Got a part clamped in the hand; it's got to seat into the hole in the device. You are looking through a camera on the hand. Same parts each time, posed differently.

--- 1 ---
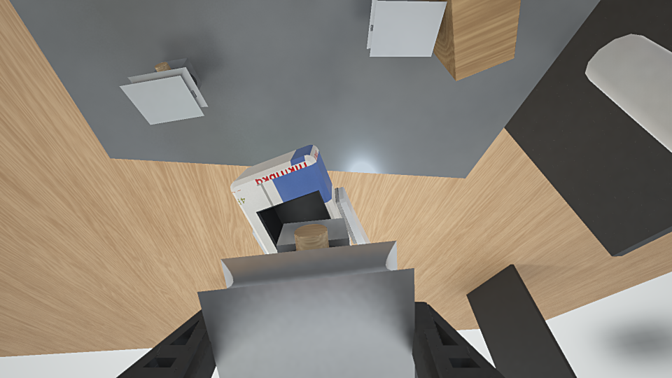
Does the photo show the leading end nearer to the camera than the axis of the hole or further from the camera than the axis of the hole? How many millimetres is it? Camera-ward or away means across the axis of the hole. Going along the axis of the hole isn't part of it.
2 mm further

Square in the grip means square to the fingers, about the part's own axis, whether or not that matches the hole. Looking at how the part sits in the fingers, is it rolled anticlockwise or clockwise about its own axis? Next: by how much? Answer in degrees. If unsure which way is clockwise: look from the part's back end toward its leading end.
4° anticlockwise

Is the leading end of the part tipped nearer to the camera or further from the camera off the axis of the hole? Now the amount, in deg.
8° further
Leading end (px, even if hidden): (317, 246)
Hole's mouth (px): (300, 229)
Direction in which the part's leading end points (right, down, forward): [-0.07, -0.26, 0.96]
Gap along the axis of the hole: 11 mm

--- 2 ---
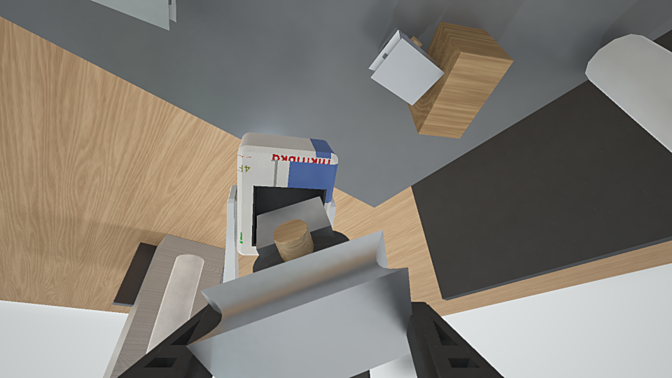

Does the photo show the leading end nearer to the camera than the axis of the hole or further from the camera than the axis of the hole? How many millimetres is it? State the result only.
1 mm further

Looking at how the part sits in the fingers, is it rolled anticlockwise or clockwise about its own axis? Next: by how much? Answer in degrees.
12° anticlockwise

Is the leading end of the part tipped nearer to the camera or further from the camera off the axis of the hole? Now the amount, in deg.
1° nearer
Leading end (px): (297, 228)
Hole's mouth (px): (288, 218)
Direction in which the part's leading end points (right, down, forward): [-0.25, -0.46, 0.85]
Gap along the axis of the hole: 10 mm
